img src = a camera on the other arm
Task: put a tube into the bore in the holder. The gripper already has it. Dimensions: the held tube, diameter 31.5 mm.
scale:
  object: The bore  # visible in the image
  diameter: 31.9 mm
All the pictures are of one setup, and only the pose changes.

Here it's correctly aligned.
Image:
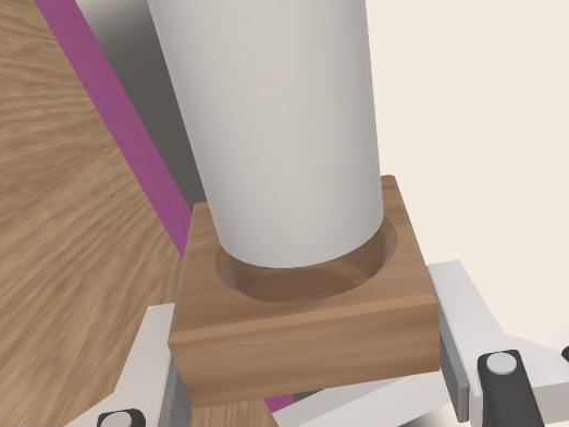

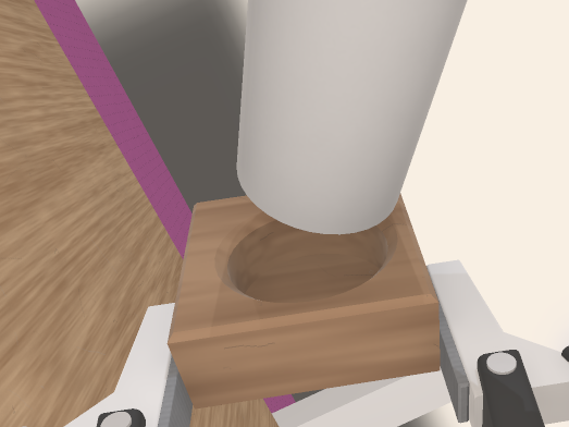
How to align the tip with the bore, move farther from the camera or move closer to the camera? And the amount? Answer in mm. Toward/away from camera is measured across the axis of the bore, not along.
closer, 6.5 mm
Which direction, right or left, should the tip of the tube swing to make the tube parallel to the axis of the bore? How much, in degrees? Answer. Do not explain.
right, 16.0°
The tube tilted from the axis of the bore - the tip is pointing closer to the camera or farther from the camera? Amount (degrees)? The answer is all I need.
farther, 14.5°
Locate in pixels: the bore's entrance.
[305, 244]
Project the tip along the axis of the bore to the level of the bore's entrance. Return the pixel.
[327, 223]

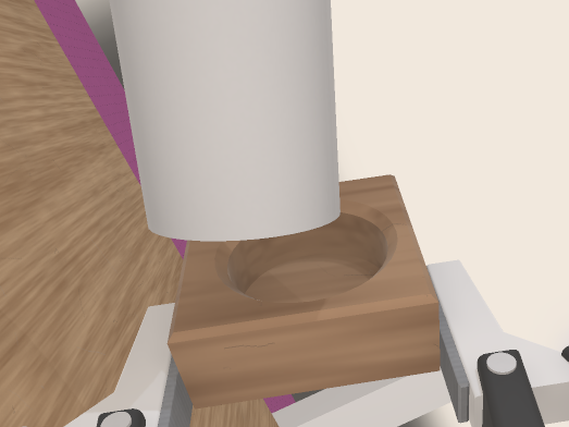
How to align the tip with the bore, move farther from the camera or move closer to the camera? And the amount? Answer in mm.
farther, 9.5 mm
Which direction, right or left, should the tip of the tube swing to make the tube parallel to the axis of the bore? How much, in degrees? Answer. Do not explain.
right, 7.4°
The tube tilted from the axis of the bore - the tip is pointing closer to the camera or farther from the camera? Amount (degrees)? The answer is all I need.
closer, 16.9°
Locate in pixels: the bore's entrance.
[305, 244]
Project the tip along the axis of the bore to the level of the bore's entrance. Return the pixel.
[263, 282]

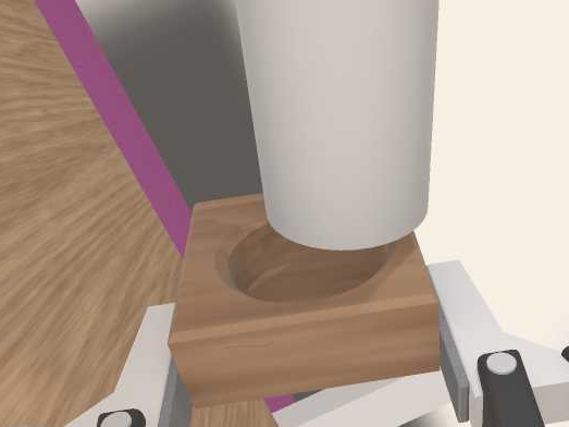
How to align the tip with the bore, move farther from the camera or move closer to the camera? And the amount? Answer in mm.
closer, 3.5 mm
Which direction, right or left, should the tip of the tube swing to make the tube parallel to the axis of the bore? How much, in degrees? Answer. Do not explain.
right, 4.2°
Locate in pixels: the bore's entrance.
[305, 244]
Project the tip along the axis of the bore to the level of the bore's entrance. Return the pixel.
[350, 228]
